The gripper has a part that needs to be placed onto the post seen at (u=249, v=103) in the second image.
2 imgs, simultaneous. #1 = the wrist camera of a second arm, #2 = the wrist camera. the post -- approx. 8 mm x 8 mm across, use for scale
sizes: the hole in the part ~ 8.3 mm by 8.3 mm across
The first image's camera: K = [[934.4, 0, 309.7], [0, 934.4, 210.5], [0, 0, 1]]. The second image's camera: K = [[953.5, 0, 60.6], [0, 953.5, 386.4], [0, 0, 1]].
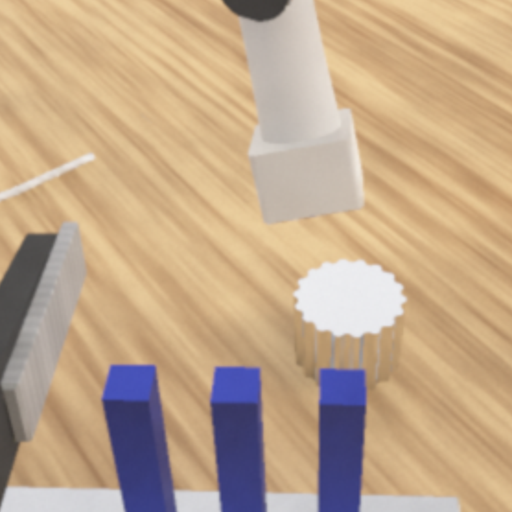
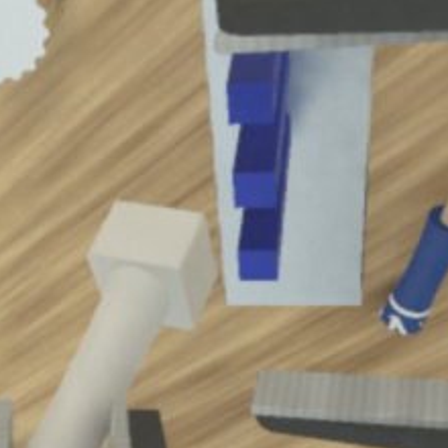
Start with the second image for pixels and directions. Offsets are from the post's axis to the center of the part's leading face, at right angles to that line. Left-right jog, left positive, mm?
-9.4 mm

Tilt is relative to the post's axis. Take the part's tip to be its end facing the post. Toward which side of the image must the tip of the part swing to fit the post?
Left

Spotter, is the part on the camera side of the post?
No

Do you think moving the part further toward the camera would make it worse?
No

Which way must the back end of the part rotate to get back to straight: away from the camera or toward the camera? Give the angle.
Toward the camera, 15°

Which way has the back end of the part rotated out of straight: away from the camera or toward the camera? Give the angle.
Away from the camera, 15°
